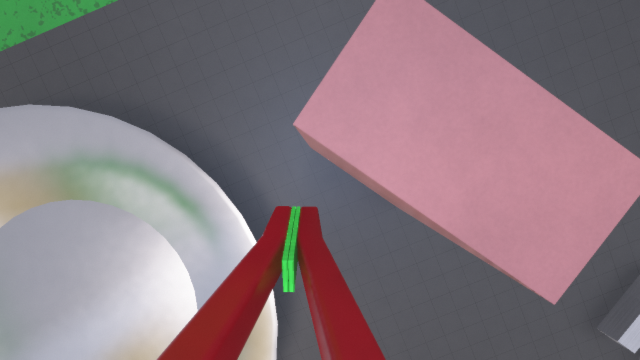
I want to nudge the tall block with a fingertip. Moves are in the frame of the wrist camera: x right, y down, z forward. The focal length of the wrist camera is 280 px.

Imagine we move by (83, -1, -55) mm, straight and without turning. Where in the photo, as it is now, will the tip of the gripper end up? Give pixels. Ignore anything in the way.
(596, 245)

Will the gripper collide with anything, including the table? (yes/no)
yes
